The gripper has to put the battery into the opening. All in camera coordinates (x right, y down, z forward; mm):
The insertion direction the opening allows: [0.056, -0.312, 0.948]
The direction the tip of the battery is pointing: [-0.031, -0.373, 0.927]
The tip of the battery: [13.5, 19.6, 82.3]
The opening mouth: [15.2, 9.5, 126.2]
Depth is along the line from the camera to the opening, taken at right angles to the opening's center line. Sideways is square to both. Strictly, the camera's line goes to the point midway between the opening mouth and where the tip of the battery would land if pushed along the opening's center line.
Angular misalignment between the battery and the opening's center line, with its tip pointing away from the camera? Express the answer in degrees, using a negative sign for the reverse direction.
-5
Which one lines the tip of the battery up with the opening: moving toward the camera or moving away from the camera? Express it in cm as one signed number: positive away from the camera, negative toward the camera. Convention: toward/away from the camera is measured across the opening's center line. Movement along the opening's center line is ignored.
0.39
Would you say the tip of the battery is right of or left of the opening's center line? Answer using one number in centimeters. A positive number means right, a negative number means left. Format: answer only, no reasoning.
0.15
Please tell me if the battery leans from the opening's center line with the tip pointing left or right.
left
